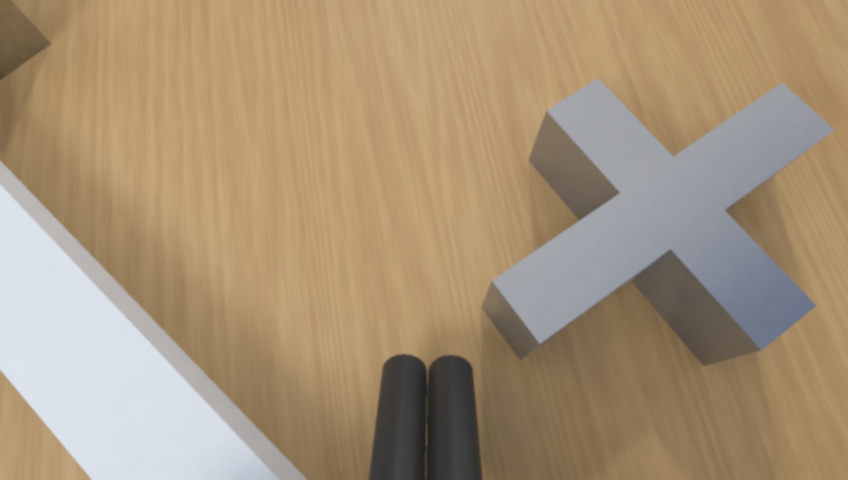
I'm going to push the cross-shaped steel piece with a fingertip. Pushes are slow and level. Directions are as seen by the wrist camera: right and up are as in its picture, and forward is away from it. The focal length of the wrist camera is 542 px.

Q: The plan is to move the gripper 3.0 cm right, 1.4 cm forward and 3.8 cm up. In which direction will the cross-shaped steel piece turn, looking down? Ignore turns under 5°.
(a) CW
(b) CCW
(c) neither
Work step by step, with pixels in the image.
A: The push goes from (427, 377) to (532, 230).
In the image, it goes mostly up.
The center of mass is at (650, 222).
The push's line passes left of the center of mass.
Pushing up, left of the center of mass, turns it clockwise.
Answer: a
